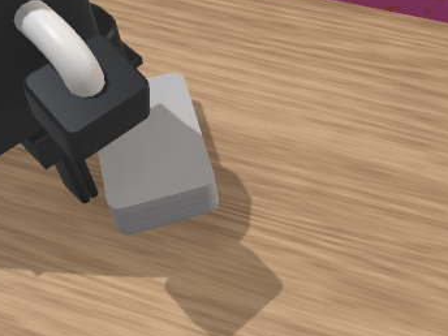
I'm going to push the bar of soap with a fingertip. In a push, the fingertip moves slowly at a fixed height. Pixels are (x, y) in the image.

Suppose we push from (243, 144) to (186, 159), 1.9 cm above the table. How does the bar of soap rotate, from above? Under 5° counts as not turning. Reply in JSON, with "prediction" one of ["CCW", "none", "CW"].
{"prediction": "CW"}
